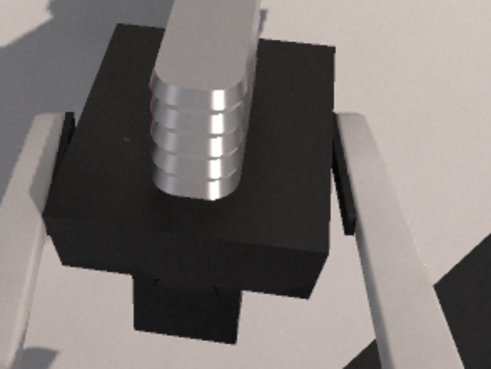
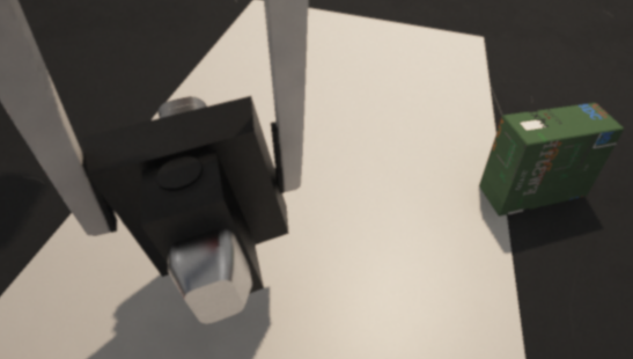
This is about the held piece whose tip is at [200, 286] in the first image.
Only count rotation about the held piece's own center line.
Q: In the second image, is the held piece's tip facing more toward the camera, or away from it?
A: toward
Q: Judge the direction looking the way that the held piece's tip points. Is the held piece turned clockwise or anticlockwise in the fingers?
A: clockwise
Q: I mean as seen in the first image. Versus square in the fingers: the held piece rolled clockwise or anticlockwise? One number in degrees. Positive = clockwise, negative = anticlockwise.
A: 8
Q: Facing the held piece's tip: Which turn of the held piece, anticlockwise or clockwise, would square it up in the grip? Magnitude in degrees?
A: clockwise, 8°
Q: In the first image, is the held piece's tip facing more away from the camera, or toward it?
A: away
